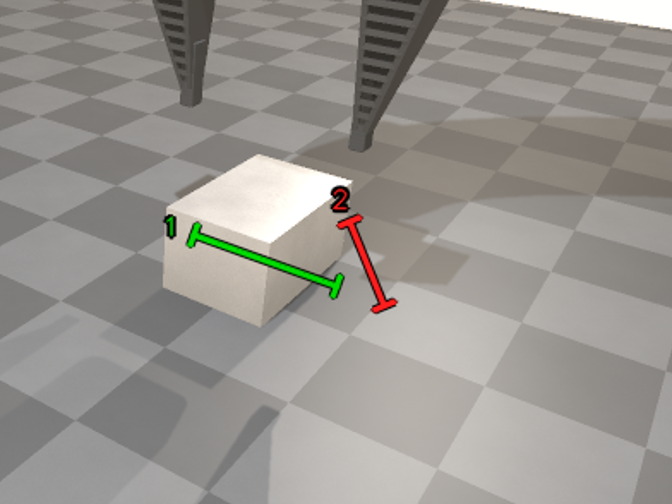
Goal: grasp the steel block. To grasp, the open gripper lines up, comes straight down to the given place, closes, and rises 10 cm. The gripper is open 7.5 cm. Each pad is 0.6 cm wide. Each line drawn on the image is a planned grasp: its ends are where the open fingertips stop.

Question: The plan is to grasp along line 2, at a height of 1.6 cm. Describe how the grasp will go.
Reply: A finger catches its edge, and pushes it aside.
